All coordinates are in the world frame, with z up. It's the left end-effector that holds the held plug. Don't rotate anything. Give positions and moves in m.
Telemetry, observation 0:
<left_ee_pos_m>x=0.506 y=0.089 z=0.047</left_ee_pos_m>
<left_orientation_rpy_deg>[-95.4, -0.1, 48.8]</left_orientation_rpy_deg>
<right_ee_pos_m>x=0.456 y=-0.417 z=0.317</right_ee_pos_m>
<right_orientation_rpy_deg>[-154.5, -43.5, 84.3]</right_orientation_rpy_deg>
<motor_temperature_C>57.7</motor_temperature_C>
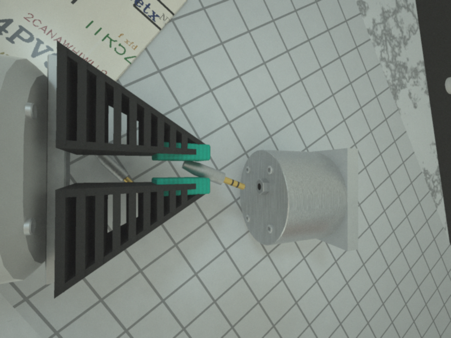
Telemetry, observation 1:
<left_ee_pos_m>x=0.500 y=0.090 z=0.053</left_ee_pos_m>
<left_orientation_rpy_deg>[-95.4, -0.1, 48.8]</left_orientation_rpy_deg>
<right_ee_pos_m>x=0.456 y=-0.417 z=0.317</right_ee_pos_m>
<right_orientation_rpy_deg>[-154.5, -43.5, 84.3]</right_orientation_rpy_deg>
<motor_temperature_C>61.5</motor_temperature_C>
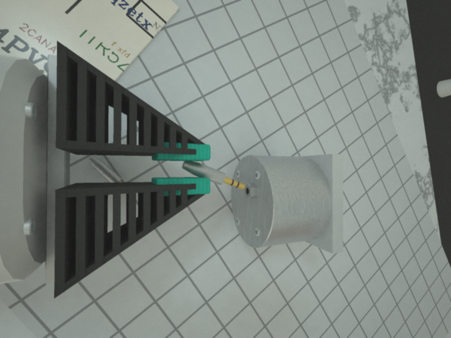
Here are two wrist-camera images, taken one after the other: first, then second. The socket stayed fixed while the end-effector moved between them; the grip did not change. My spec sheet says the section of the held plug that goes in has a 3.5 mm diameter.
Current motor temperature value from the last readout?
61.5 C
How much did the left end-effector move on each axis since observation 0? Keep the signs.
x=-0.006 y=0.001 z=0.006
